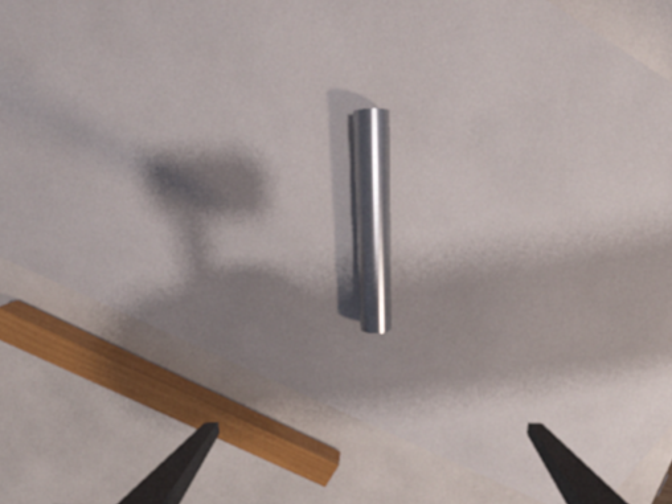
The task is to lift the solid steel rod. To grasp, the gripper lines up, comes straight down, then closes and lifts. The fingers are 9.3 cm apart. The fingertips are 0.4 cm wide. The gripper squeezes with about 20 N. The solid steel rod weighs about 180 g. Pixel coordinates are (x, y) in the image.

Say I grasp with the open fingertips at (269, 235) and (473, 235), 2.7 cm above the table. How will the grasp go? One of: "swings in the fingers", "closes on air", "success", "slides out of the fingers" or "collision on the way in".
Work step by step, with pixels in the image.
Way in: clear.
Between the pads: nothing. They close 1.1 cm short of it.
Answer: closes on air
